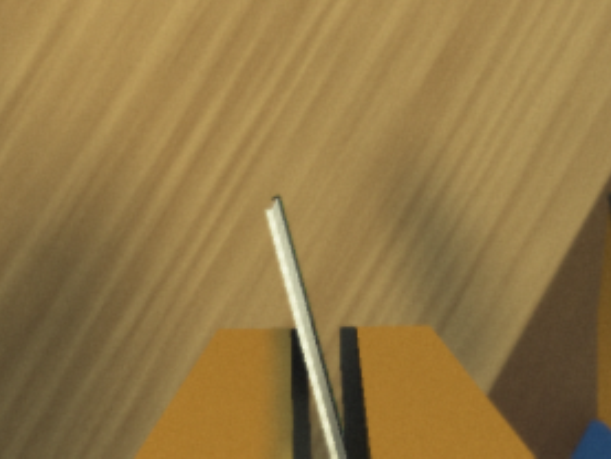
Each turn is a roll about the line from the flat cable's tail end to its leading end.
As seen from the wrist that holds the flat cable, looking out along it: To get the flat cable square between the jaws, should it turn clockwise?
Yes
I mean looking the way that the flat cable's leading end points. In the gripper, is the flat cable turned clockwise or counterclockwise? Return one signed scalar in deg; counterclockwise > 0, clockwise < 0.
15
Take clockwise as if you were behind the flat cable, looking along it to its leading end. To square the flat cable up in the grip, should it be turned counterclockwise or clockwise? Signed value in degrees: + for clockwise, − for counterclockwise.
15
